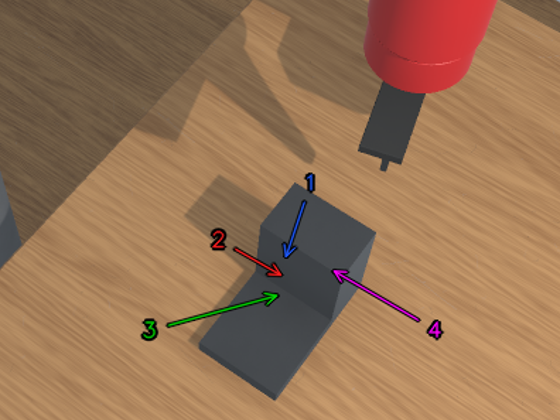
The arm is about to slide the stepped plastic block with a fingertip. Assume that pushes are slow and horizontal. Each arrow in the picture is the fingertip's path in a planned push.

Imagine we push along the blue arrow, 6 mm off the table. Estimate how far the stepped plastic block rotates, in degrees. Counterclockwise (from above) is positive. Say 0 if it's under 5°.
18
